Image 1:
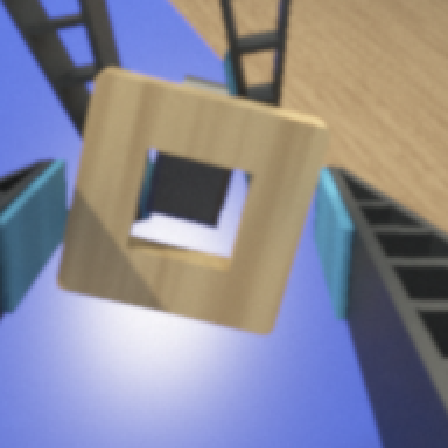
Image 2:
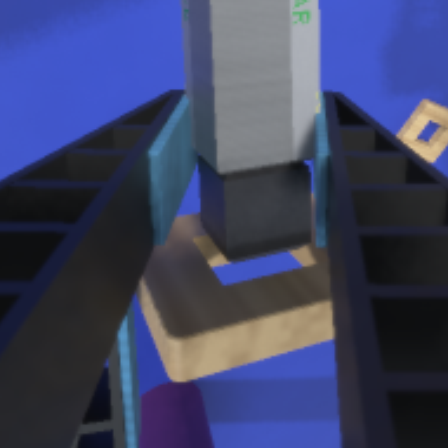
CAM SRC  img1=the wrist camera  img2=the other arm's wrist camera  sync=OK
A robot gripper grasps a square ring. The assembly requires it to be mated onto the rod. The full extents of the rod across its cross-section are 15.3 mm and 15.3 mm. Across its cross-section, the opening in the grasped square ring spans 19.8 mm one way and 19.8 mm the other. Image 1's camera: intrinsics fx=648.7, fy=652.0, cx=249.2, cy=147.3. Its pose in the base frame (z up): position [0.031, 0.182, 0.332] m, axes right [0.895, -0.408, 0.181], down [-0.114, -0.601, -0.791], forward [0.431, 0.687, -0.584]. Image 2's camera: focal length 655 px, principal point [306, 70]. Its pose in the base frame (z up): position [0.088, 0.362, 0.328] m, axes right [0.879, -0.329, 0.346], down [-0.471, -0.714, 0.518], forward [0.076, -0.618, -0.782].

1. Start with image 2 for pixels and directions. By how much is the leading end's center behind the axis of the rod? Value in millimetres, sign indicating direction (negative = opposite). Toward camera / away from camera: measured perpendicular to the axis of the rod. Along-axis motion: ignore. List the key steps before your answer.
Image 2: leading end at [258, 248], rod at [255, 242]
Image 1: leading end at [192, 199], rod at [188, 188]
Let g be the gap along the axis, d the offset away from image 2's camera, and s the offset to the right in image 2
s ≈ 0.7 mm
In image 2 it looks 1.2 mm out along the axis: 0.9 g - 0.43 d = 1.2
In image 1 it looks 1.8 mm out along the axis: 0.32 g + 0.89 d - 0.33 s = 1.8
Solving: g = 2.1 mm, d = 1.5 mm
Final answer: 1.5

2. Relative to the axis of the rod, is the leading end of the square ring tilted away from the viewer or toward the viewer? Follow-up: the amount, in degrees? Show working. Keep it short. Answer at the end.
Leading end at [258, 248]
10 mm back along its center line: [260, 298]
If it were straight, that would be at [260, 298]
The difference has a component of 0.0 px toward the viewer
At about 2.84 px/mm, that's 0.0 / 2.84 = 0.0 mm
Its rear end leans asin(0.0 / 10) = 0° that way
Final answer: 0°

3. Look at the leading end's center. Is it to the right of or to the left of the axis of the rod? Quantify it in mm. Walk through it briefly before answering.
Leading end at [258, 248], rod at [255, 242]
Gap along the axis ≈ 2.1 mm
Pushed straight on, it lands at [258, 238]
Its miss has a component of 3.6 px to the right
Scale that way ≈ 5.56 px/mm
Offset = 3.6 / 5.56 = 0.6 mm
Final answer: right, 0.6 mm

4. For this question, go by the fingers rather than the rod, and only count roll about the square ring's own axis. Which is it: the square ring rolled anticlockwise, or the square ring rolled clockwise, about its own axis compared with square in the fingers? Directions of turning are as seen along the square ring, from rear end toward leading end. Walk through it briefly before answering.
Across its leading end, its midline runs from [140, 274] to [361, 226]
Square in the fingers, that would run from [137, 261] to [371, 236]
So it's rolled about 13° clockwise
Final answer: clockwise
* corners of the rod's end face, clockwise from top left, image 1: [165, 152], [225, 166], [211, 223], [152, 209]
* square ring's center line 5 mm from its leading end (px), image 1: [190, 207]
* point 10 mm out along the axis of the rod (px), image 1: [184, 205]
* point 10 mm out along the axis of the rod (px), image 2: [256, 293]
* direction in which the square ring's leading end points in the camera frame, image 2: [-0.01, -0.98, -0.19]
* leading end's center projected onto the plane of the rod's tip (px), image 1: [192, 195]
